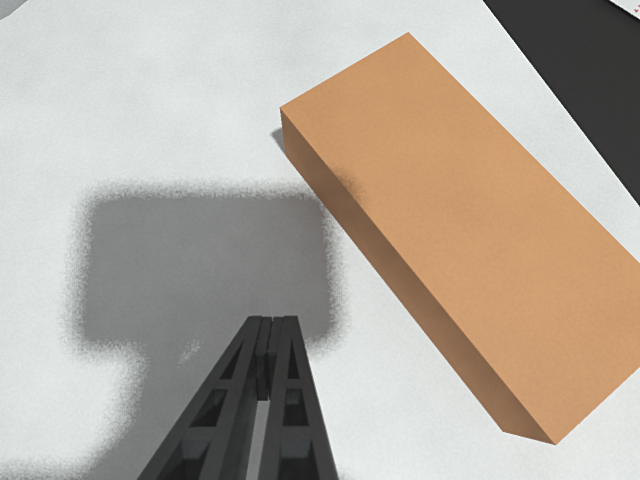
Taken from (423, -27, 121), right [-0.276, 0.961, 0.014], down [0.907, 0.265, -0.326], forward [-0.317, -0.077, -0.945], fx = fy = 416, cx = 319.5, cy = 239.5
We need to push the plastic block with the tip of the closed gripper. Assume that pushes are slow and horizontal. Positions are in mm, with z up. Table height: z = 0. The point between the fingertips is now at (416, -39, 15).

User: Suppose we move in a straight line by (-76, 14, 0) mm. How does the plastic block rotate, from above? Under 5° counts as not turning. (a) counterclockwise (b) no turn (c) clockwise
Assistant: c

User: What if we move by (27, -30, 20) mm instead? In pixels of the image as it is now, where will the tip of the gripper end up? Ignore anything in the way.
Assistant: (70, 423)
